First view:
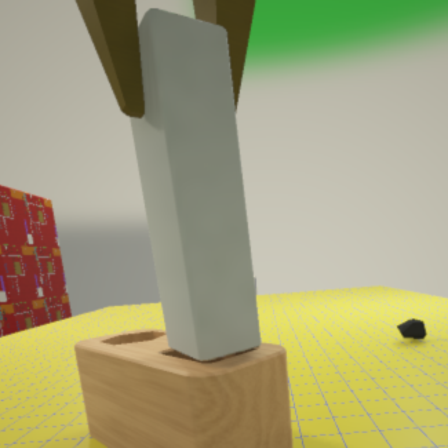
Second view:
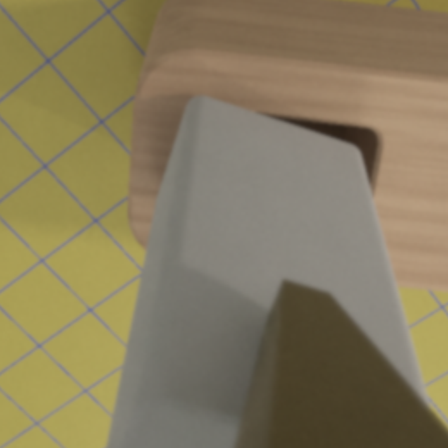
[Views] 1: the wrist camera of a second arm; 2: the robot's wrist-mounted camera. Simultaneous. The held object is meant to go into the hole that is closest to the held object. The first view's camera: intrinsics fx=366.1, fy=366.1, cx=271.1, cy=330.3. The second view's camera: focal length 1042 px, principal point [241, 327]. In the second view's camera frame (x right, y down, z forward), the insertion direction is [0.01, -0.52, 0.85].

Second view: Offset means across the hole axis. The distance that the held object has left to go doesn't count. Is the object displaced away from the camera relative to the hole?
No
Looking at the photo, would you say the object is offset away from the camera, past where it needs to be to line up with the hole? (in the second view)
No
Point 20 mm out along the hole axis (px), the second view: [283, 224]
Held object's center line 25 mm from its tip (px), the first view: [205, 288]
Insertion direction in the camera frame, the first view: [0.08, 0.98, 0.18]
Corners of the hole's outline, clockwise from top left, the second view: [198, 110], [381, 130], [358, 251], [187, 233]
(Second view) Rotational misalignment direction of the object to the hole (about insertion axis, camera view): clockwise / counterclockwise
clockwise
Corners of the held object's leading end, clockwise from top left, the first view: [168, 347], [221, 334], [262, 345], [202, 362]
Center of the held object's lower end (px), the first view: [213, 346]
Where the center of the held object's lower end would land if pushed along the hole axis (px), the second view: [257, 175]
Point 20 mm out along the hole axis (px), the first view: [203, 304]
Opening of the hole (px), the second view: [281, 183]
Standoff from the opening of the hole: 2 mm
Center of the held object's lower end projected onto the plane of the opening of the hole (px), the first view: [213, 351]
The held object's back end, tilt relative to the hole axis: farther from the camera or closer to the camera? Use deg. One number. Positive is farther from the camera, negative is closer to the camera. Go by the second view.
-2
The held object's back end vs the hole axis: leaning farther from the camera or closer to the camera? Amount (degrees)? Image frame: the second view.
2° closer
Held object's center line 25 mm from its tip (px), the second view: [258, 228]
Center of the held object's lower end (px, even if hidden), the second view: [257, 180]
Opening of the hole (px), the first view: [208, 349]
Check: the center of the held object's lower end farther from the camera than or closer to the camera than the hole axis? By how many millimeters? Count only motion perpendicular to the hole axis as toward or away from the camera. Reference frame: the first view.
5 mm closer
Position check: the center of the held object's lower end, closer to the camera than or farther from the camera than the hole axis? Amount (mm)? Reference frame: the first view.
5 mm closer
